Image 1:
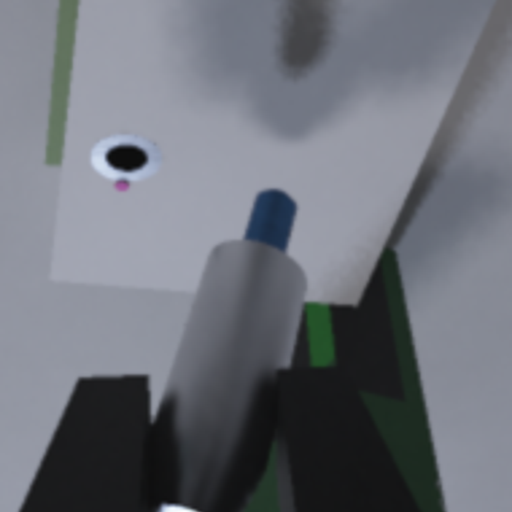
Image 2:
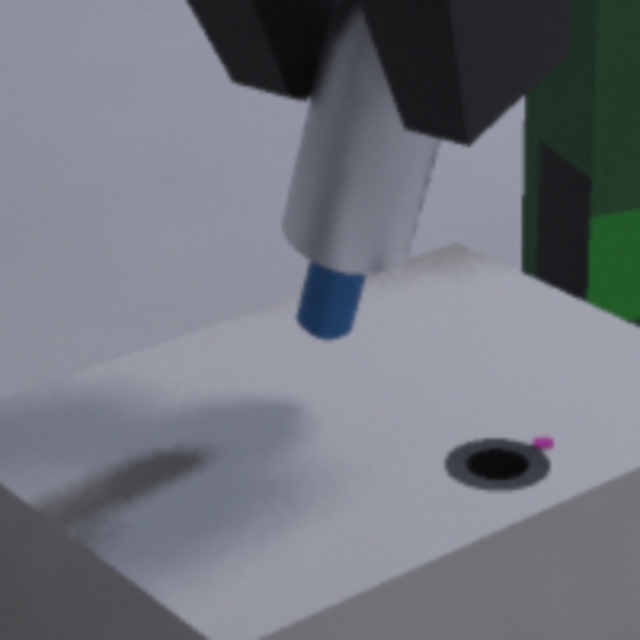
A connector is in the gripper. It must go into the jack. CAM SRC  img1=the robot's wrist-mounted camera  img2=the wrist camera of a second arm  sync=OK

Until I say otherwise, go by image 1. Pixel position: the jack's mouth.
x=126, y=157
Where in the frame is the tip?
x=277, y=198
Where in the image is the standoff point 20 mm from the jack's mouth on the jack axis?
x=115, y=293
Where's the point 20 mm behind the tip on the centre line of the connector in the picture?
x=237, y=343
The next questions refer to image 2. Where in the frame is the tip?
x=322, y=327
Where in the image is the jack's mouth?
x=497, y=464
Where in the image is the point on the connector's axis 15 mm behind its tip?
x=355, y=198
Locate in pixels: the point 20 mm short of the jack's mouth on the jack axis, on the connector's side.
x=501, y=264
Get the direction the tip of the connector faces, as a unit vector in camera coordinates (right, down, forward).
[-0.21, 0.83, 0.52]
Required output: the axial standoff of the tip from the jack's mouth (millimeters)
8.1
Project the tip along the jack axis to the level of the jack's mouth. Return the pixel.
x=323, y=403
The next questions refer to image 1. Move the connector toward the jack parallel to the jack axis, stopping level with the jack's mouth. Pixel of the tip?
x=273, y=148
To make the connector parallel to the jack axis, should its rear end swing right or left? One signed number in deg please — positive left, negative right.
-17
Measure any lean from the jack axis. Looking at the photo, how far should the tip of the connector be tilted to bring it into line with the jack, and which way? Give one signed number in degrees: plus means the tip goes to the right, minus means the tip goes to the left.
-17°
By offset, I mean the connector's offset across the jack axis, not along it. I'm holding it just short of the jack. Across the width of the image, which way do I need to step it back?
To the left.
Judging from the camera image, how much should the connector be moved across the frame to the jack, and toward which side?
19.9 mm toward the left
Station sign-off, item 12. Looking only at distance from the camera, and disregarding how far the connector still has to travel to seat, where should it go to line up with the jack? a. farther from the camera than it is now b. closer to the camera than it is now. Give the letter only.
a
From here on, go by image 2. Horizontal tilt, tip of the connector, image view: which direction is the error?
Left
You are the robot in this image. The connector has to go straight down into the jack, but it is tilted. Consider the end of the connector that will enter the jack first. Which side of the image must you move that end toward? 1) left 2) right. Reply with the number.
2
